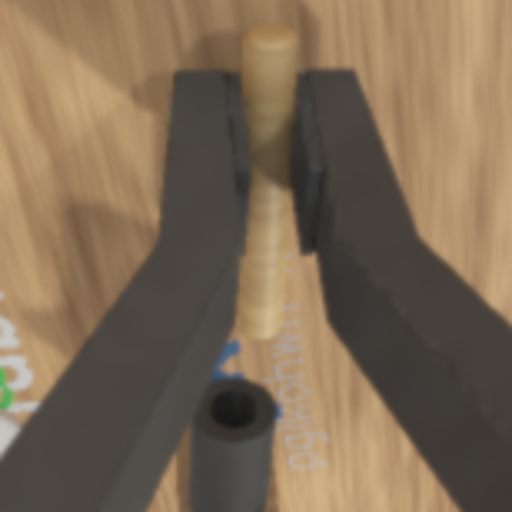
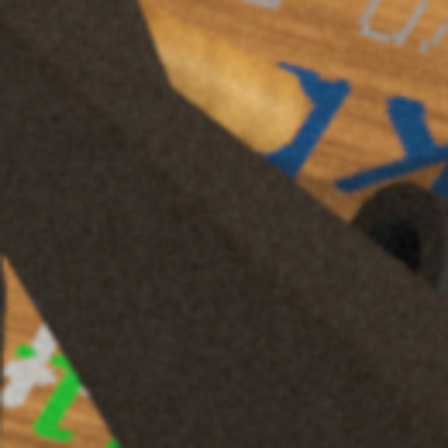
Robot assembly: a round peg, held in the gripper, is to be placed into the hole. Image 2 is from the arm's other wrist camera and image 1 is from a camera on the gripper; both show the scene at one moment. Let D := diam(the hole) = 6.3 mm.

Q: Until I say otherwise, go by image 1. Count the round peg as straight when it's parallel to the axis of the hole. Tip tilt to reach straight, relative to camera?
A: 3.6° away from the camera.

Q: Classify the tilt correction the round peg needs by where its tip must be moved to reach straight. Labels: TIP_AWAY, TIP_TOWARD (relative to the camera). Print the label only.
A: TIP_AWAY

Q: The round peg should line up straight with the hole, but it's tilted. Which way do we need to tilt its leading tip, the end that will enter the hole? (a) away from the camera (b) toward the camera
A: a

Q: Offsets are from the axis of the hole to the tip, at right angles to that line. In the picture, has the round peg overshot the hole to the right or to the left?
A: It has overshot to the right.

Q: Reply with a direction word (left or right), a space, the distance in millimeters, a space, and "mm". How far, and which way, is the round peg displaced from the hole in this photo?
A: right 2.3 mm

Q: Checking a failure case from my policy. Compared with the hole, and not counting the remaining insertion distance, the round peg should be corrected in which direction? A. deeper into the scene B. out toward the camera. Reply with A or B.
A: B
